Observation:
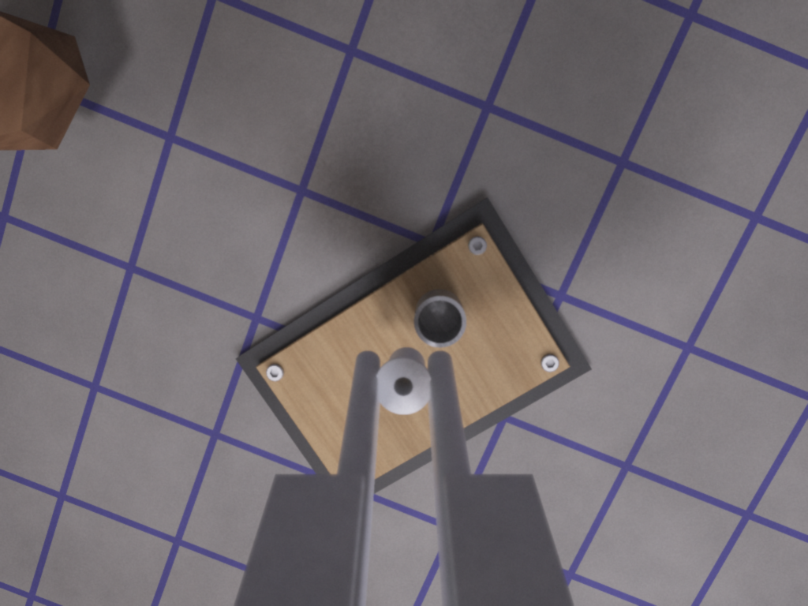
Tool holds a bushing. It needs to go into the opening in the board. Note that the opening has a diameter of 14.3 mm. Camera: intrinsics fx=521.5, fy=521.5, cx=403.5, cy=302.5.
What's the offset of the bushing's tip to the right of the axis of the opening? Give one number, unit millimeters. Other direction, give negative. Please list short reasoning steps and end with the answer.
Tip at (406, 365), opening at (440, 322)
Gap along the axis ≈ 9.2 mm
Pushed straight in, it lands at (407, 357)
Its miss has a component of 31.9 px to the left
Scale that way ≈ 3.05 px/mm
Offset = 31.9 / 3.05 = 10.5 mm
So: -10.5
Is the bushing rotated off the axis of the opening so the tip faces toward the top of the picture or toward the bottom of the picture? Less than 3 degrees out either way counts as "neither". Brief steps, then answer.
Tip at (406, 365)
20 mm back along its center line: (403, 383)
If it were straight, that would be at (403, 386)
The difference has a component of 2.1 px toward the top of the picture
At about 3.48 px/mm, that's 2.1 / 3.48 = 0.6 mm
Its tail end leans asin(0.6 / 20) = 2° that way, so its tip points toward the bottom of the picture
So: neither
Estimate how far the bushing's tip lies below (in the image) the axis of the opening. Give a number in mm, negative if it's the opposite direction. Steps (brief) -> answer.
Tip at (406, 365), opening at (440, 322)
Gap along the axis ≈ 9.2 mm
Pushed straight in, it lands at (407, 357)
Its miss has a component of 35.6 px toward the bottom of the picture
Scale that way ≈ 2.97 px/mm
Offset = 35.6 / 2.97 = 12.0 mm
So: 12.0
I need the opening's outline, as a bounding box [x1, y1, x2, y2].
[418, 300, 462, 343]
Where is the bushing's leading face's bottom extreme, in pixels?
(406, 383)
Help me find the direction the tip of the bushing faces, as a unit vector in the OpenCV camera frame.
[0.05, -0.14, 0.99]
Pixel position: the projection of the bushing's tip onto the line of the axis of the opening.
(440, 328)
